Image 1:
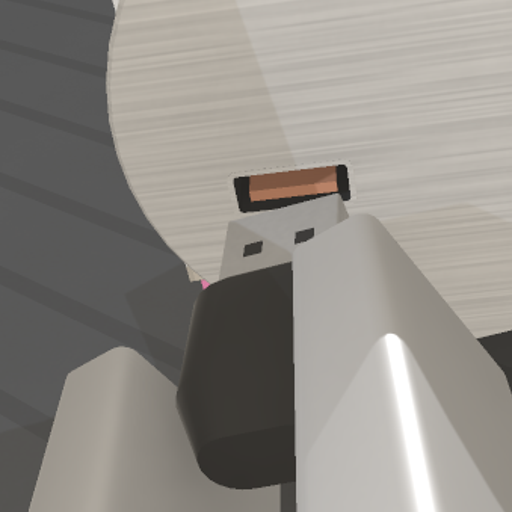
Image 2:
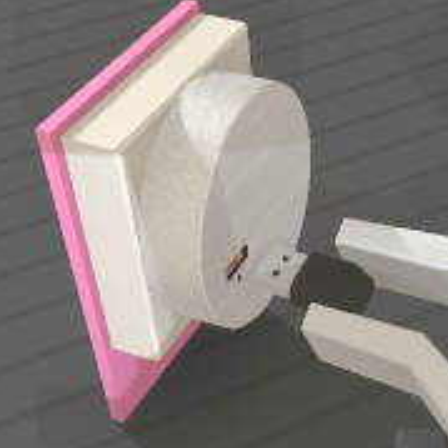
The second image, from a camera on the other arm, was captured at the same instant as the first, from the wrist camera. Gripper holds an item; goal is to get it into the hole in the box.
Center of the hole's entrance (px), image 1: (292, 189)
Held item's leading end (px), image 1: (290, 222)
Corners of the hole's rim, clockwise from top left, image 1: (232, 177), (346, 163), (351, 200), (240, 213)
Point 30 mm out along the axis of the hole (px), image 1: (294, 394)
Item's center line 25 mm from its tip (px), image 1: (272, 412)
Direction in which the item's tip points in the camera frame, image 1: [0.06, -0.66, 0.75]
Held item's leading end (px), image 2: (263, 265)
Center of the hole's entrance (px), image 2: (237, 262)
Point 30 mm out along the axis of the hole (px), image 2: (340, 290)
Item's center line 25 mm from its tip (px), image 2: (348, 293)
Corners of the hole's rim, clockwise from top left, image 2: (246, 242), (248, 256), (227, 283), (225, 268)
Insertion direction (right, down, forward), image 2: [-0.92, -0.29, 0.26]
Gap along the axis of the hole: 8.0 mm
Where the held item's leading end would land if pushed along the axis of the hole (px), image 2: (236, 258)
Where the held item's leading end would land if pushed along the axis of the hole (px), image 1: (290, 177)
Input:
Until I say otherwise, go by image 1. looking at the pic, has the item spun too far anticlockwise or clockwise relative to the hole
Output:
anticlockwise
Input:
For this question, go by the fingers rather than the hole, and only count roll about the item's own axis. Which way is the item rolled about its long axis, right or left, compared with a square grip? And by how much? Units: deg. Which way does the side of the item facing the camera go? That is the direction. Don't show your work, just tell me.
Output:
Right, 15°
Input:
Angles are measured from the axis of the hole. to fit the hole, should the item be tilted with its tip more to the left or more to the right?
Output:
left
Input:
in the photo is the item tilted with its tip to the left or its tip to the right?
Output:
right
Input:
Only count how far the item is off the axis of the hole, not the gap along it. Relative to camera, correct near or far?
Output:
Far
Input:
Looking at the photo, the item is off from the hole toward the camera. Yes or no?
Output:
Yes
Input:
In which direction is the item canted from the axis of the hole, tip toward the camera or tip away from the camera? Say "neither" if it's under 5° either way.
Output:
neither
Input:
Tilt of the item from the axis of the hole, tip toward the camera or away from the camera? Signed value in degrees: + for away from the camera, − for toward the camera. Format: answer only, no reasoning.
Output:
-1
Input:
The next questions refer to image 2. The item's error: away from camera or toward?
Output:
Toward the camera.
